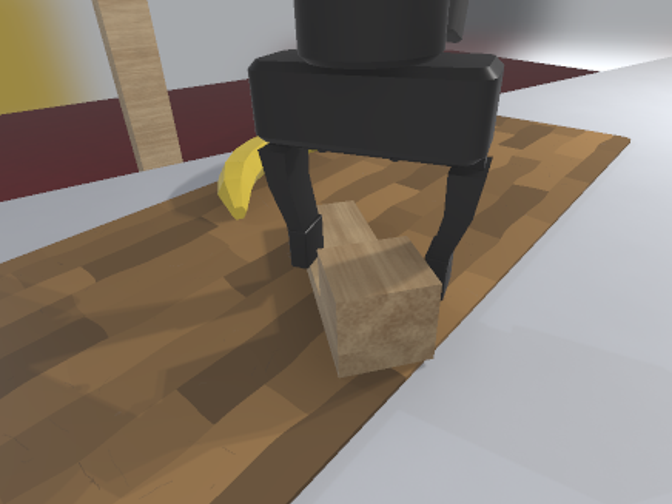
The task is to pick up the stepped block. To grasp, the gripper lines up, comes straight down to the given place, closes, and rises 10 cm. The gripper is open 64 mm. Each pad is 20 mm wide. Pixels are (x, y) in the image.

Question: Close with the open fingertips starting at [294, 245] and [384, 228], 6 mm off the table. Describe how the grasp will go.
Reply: It's held firmly, and lifts cleanly.
